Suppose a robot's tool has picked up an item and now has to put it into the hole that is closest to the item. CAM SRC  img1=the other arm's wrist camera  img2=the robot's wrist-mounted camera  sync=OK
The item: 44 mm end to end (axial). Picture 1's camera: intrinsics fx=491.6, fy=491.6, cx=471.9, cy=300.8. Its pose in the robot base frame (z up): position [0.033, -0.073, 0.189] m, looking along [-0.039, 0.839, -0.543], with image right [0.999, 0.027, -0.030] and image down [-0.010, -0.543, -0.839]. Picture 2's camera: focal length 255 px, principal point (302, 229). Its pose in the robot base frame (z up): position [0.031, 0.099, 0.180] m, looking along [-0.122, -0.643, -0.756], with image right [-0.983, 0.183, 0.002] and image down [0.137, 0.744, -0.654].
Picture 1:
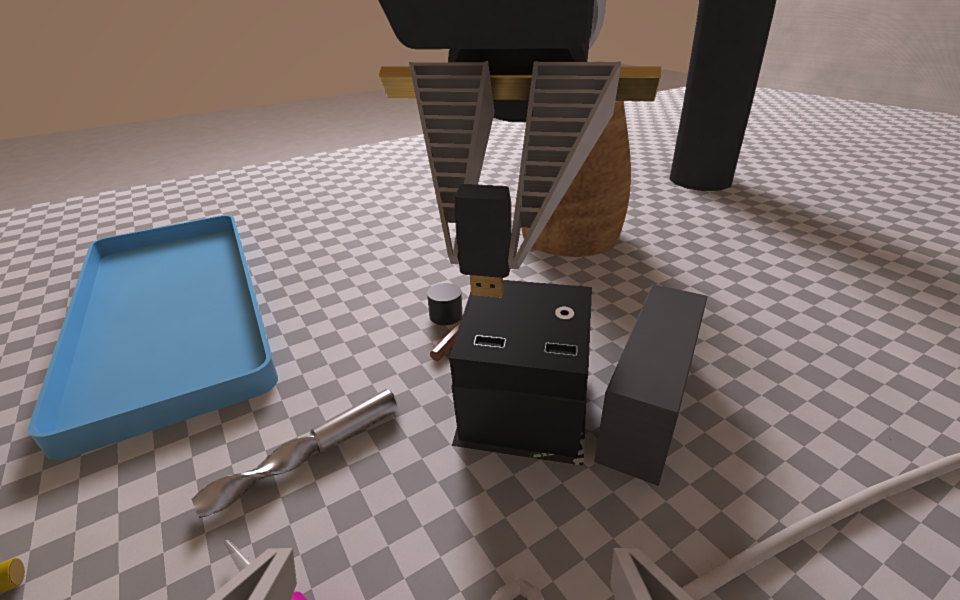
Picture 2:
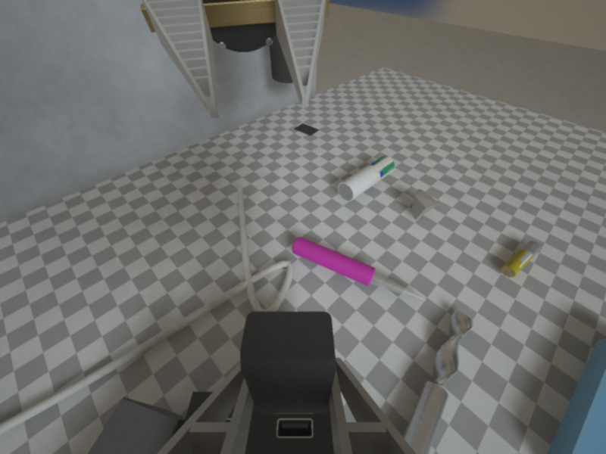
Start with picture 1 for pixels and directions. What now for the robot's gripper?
It's lined up and straight, so slide it straight in.

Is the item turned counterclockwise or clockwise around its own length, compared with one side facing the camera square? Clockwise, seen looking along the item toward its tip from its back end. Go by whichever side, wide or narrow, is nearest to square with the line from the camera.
clockwise
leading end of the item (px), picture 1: (487, 293)
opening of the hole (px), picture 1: (489, 341)
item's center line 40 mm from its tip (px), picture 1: (482, 201)
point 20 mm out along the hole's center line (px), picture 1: (488, 306)
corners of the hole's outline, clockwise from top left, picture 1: (476, 335), (505, 338), (503, 347), (474, 344)
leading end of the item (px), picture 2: (293, 404)
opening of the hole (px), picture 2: (294, 427)
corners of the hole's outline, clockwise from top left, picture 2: (278, 419), (311, 419), (312, 436), (277, 436)
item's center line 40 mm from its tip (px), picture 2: (288, 342)
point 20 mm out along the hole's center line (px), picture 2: (293, 412)
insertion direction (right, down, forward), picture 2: [0.00, 0.76, 0.65]
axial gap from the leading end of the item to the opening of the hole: 27 mm
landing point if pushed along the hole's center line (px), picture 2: (294, 427)
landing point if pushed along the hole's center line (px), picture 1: (489, 341)

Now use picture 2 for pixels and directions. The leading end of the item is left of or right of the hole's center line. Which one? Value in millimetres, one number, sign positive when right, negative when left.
0
